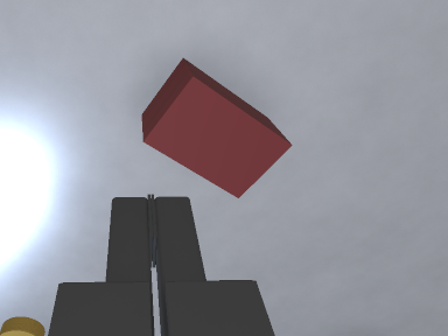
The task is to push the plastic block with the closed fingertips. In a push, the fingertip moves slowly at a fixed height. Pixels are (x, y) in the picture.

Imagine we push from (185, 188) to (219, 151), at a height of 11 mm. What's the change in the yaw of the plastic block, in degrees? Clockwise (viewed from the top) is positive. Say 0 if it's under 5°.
-25
